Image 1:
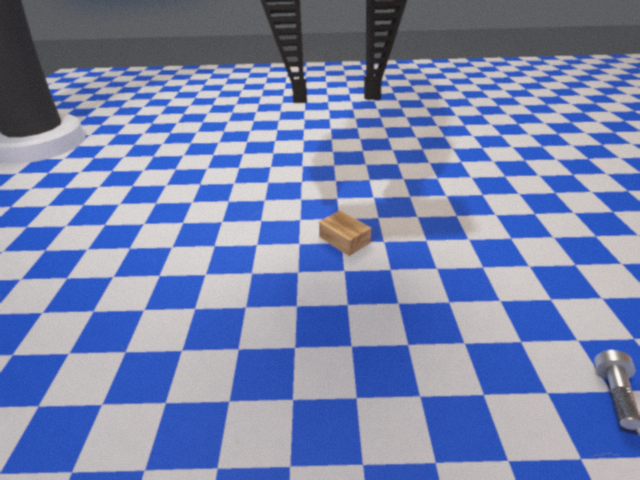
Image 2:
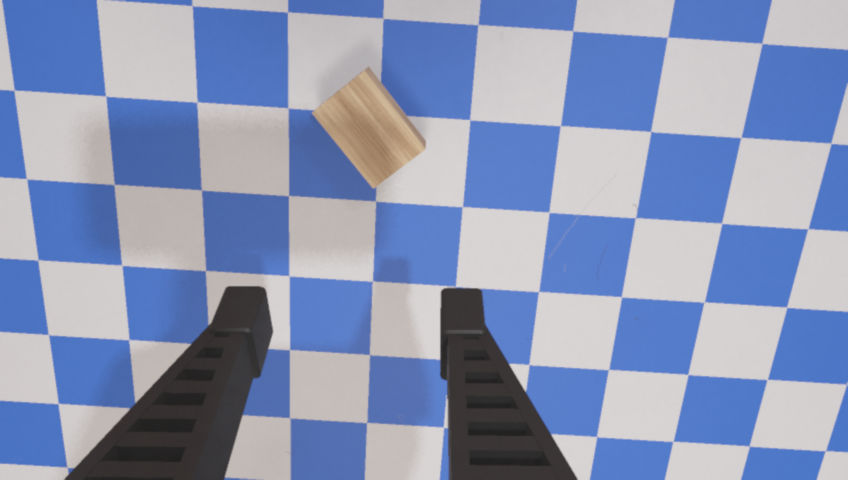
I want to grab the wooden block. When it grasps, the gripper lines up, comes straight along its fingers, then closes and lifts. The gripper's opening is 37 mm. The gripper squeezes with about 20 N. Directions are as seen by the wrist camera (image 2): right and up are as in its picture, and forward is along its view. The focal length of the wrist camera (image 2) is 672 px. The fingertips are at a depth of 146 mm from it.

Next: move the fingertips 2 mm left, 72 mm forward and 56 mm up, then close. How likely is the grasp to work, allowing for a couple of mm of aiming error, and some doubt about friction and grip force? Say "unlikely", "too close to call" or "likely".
too close to call

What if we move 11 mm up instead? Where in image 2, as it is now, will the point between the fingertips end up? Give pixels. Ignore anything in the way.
[355, 262]

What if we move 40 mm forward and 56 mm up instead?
[369, 92]

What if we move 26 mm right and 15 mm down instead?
[475, 380]

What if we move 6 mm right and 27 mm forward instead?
[390, 299]

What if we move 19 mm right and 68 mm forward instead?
[435, 288]

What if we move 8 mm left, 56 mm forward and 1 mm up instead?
[346, 286]

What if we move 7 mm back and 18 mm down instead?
[353, 400]

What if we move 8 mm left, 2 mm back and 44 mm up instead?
[316, 107]
